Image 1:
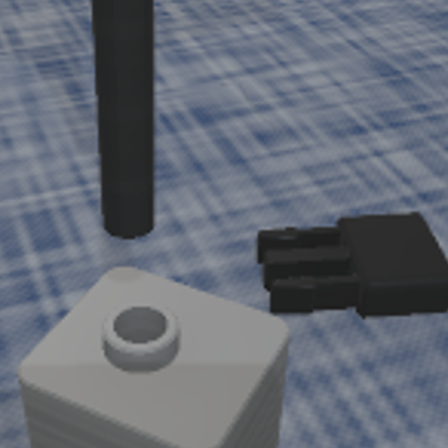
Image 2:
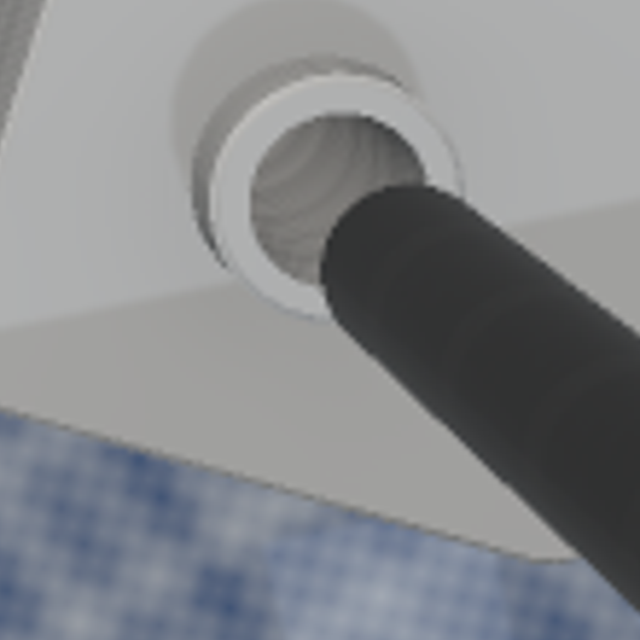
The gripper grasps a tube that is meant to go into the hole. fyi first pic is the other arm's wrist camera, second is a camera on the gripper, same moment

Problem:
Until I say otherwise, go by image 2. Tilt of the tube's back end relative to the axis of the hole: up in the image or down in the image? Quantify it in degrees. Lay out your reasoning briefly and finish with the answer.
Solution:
Tip at (407, 269)
20 mm back along its center line: (556, 396)
If it were straight, that would be at (545, 402)
The difference has a component of 6.0 px up in the image
At about 26.95 px/mm, that's 6.0 / 26.95 = 0.2 mm
Its back end leans asin(0.2 / 20) = 1° that way, so its tip points down in the image
Answer: up, 1°
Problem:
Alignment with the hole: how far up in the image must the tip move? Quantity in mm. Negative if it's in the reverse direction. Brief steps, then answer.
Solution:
Tip at (407, 269), hole at (339, 201)
Gap along the axis ≈ 17.4 mm
Pushed straight in, it lands at (310, 175)
Its miss has a component of 25.5 px up in the image
Scale that way ≈ 21.95 px/mm
Offset = 25.5 / 21.95 = 1.2 mm
Answer: -1.2
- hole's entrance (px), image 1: (140, 324)
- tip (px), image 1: (128, 223)
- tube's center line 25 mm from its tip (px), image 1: (123, 50)
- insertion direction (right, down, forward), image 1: [0.01, 0.78, 0.62]
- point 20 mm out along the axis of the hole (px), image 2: (455, 313)
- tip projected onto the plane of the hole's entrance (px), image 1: (133, 318)
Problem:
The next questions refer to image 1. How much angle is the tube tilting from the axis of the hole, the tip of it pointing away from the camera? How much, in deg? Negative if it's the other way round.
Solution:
0
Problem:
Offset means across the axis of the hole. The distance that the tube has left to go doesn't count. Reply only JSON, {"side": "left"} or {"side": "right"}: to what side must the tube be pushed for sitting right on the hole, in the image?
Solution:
{"side": "right"}
